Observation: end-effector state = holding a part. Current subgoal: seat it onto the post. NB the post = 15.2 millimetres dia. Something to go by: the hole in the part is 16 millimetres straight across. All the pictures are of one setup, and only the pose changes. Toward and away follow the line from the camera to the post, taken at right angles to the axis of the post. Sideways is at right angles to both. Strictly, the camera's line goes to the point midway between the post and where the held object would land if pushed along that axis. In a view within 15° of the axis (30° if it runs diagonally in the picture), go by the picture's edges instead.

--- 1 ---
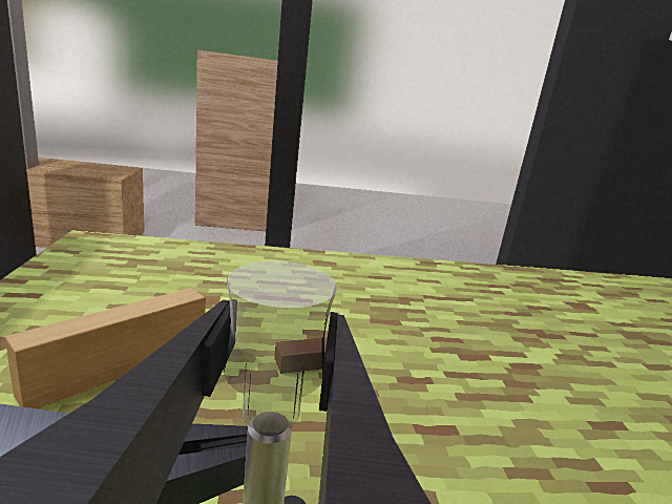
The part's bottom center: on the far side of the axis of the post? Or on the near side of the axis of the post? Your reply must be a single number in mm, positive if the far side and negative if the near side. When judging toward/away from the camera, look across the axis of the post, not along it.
0.0

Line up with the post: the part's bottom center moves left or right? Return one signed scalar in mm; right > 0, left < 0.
0.0

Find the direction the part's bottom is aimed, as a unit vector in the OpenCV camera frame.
[-0.12, 0.93, 0.34]

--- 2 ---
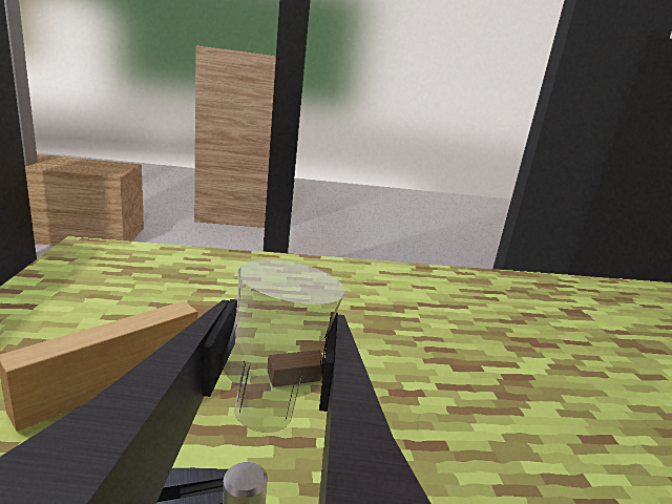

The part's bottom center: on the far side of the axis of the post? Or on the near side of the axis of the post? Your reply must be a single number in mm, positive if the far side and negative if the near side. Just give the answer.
3.2

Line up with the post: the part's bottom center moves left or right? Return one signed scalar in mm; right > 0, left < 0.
-4.4

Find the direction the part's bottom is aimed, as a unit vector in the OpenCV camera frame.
[-0.23, 0.93, 0.28]

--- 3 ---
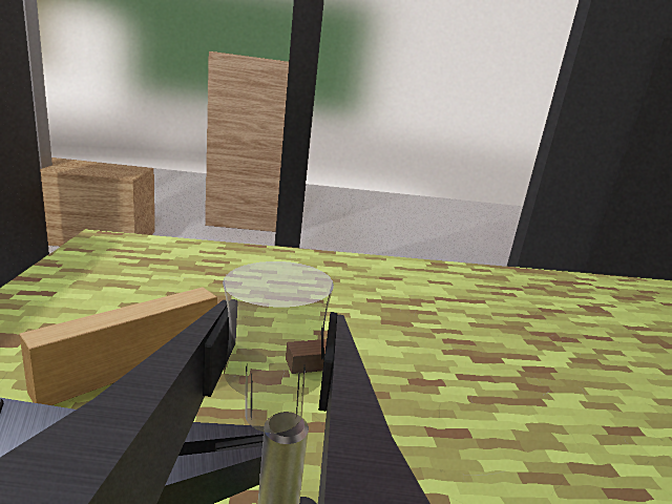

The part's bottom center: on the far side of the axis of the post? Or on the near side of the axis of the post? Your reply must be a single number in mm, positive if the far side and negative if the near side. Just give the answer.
1.9

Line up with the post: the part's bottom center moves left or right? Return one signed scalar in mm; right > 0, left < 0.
4.7

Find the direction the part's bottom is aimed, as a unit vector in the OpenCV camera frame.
[-0.08, 0.94, 0.35]

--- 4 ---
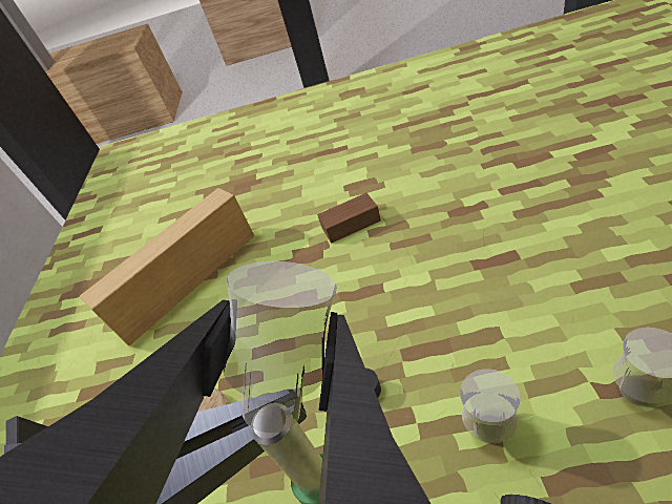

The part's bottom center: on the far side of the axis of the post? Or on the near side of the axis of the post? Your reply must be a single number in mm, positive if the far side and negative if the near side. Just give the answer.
-2.0

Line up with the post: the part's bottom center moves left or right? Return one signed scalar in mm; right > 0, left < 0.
-2.2

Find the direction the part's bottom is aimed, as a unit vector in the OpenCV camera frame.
[-0.12, 0.93, 0.34]

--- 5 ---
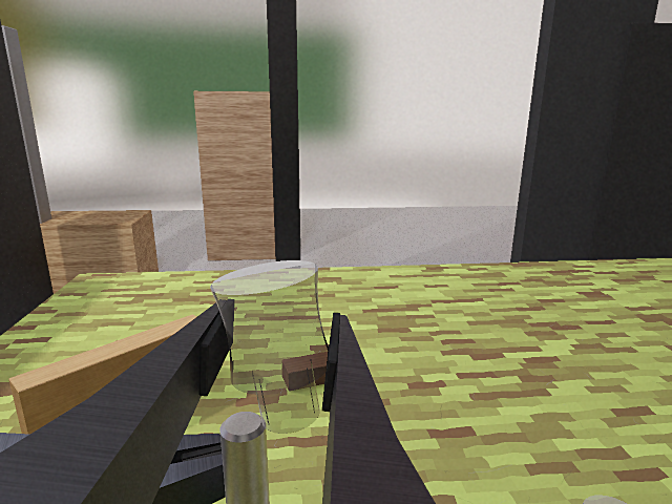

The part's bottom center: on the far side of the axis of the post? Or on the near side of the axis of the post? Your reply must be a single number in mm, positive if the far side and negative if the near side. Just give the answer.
-2.9

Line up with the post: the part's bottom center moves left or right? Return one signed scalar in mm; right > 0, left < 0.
-16.1

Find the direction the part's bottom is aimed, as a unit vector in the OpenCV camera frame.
[0.14, 0.96, 0.23]

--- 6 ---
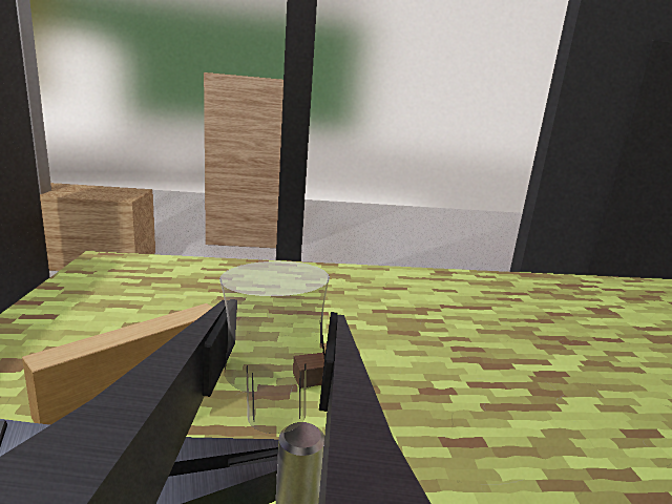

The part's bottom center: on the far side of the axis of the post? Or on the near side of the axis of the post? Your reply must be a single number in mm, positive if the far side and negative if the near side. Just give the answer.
6.1

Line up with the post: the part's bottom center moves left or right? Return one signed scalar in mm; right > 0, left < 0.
8.8

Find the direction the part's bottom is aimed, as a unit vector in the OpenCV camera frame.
[-0.03, 0.96, 0.27]

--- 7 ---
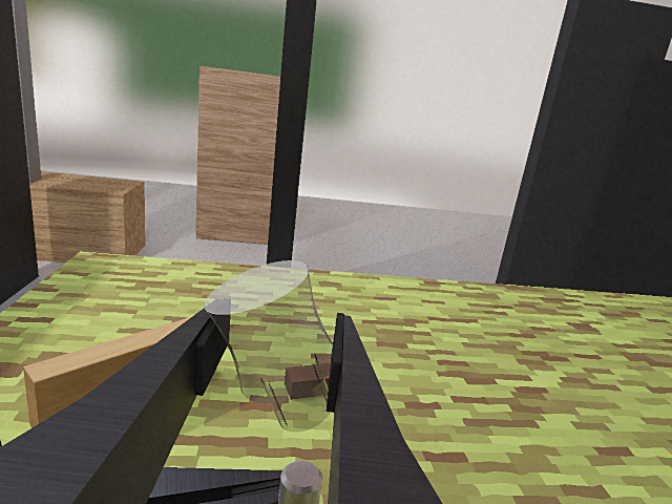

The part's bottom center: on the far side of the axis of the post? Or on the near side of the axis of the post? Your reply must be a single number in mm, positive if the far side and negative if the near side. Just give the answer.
-0.8

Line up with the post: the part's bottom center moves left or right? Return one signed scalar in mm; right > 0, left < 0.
1.4

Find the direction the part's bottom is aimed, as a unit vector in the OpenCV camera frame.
[0.28, 0.90, 0.34]

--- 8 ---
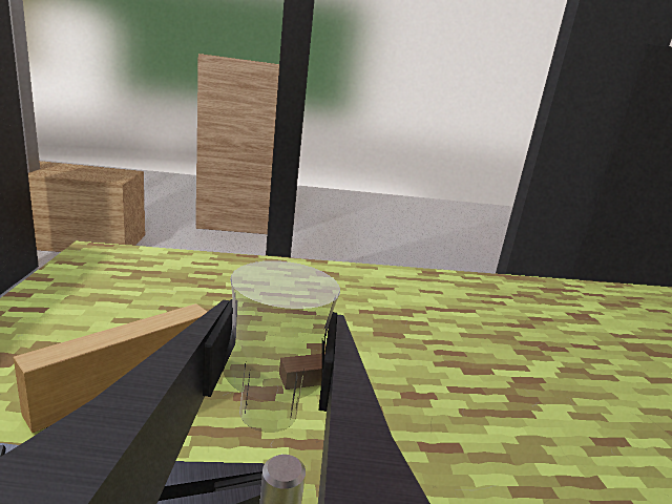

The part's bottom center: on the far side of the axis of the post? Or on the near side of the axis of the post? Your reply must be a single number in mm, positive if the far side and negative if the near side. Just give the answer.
3.1

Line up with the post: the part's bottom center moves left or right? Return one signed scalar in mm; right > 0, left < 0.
7.4

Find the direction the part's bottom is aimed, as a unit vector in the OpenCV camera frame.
[-0.16, 0.93, 0.34]
